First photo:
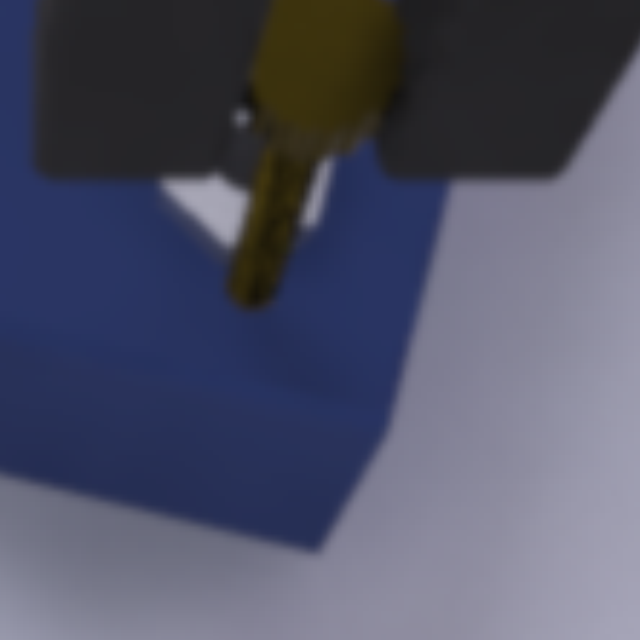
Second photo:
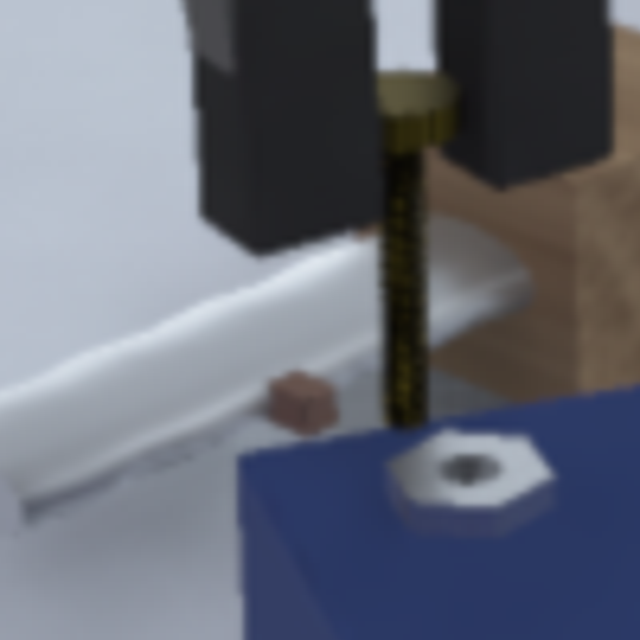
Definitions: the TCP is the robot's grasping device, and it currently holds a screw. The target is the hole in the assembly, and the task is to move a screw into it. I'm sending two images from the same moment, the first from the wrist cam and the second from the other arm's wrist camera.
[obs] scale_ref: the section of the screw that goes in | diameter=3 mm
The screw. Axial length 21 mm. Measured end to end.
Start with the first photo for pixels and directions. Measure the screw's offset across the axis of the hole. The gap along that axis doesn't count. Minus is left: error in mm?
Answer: 2 mm
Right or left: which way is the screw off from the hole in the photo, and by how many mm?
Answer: Right, 2 mm
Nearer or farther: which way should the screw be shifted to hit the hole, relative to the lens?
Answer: Farther
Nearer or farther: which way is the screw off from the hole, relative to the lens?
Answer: Nearer
